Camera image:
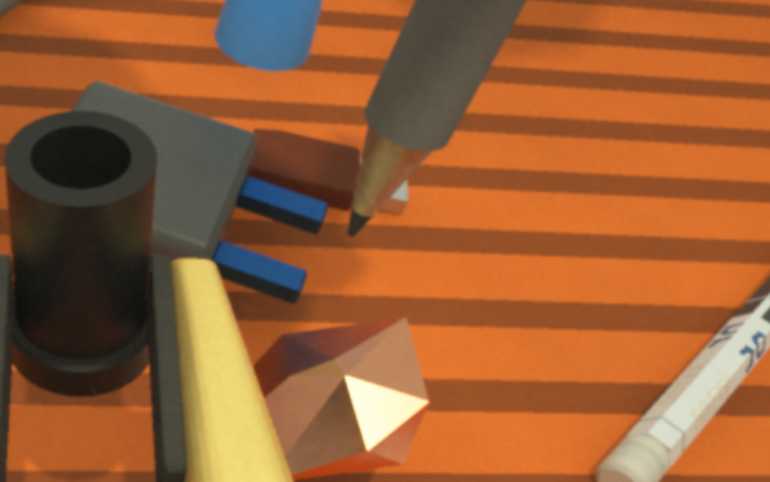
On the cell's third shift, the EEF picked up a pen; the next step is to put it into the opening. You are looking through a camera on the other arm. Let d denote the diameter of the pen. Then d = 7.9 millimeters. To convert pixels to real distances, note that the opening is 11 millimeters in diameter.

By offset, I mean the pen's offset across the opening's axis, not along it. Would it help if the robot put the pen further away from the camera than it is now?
Yes

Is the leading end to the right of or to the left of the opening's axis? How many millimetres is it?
right, 28.5 mm

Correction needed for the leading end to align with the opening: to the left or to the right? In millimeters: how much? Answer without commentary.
left, 28.5 mm

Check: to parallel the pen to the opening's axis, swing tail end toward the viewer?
yes

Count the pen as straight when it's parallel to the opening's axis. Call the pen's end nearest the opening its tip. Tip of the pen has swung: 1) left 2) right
1

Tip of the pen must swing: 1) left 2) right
2
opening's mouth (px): x=80, y=156
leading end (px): x=351, y=234
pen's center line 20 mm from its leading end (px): x=439, y=60
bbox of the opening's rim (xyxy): [30, 125, 131, 188]
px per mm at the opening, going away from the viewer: 5.9

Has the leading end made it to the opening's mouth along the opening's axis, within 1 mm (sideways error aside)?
yes
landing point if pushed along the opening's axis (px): x=350, y=235
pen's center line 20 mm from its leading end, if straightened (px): x=397, y=59
